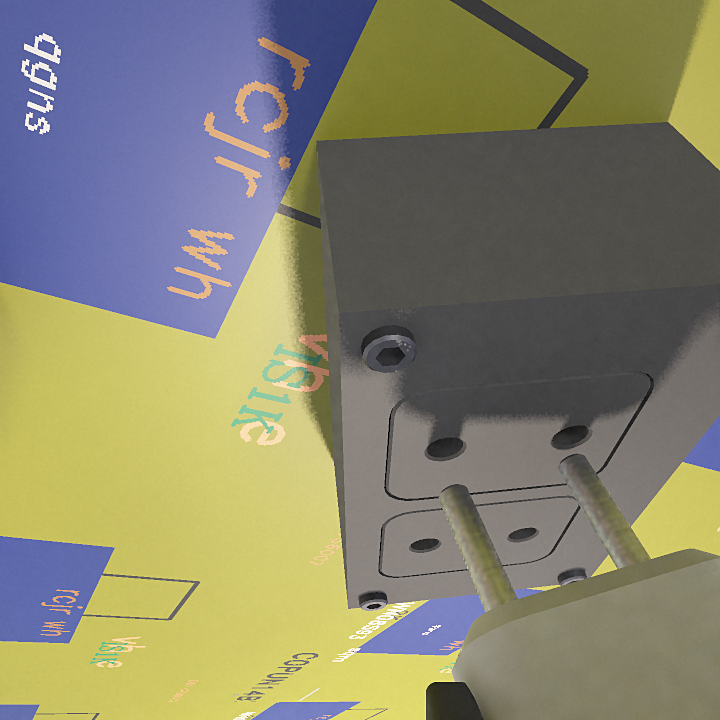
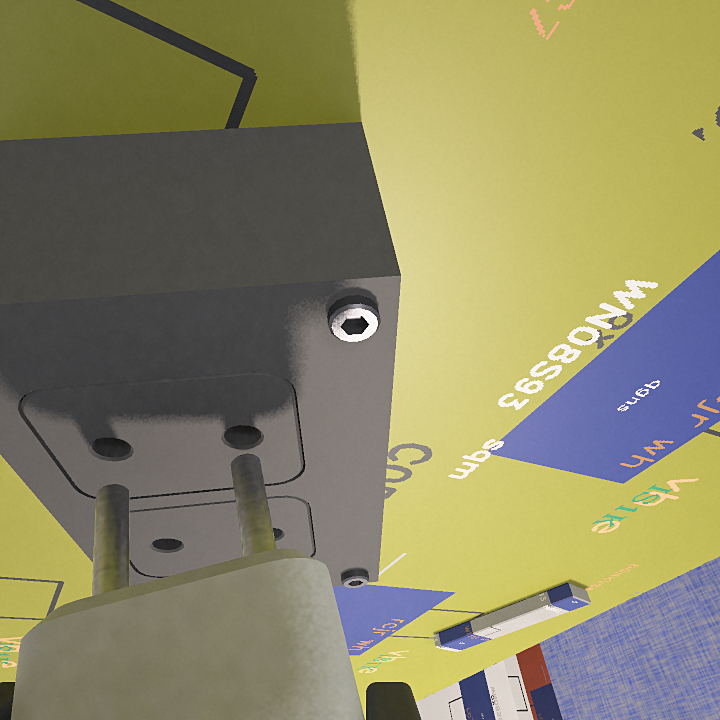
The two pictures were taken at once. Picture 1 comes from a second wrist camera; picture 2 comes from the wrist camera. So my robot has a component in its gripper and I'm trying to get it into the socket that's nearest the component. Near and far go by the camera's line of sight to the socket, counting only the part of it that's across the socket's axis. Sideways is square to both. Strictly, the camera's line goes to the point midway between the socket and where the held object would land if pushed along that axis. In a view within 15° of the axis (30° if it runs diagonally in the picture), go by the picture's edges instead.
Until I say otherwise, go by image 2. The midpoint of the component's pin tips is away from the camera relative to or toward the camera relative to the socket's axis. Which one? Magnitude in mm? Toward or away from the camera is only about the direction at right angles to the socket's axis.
3 mm away
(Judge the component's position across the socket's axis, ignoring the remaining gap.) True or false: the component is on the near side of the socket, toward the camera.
False
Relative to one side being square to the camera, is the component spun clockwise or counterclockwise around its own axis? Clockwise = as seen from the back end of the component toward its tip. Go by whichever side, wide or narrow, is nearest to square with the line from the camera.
Counterclockwise
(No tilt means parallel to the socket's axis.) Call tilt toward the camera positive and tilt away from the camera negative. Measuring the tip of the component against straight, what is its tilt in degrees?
-3°
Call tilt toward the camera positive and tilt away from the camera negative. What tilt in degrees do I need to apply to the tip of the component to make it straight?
+3°
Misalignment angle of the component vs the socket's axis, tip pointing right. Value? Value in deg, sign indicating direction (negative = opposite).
-9
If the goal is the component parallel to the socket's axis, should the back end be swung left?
Yes
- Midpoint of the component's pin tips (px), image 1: x=511, y=475
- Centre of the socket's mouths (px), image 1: x=508, y=443
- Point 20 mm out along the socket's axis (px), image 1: x=556, y=579
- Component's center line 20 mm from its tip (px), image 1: x=584, y=612
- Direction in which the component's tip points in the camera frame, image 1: [-0.27, -0.71, 0.65]
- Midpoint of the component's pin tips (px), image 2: x=180, y=475
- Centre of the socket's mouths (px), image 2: x=177, y=443
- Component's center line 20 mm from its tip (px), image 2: x=190, y=612
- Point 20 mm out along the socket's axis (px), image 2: x=160, y=579
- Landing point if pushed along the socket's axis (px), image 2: x=182, y=455
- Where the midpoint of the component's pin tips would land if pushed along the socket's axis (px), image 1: x=505, y=455
